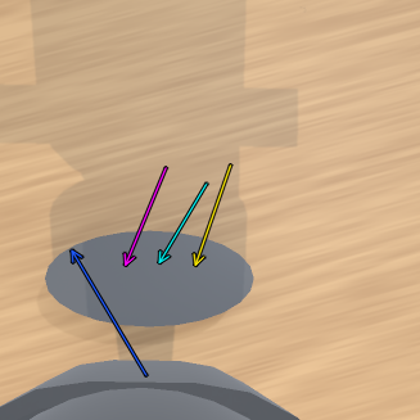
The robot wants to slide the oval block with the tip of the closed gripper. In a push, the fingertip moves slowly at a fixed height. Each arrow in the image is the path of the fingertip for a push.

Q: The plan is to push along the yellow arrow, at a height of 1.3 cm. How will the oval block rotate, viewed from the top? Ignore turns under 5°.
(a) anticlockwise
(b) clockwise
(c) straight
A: b
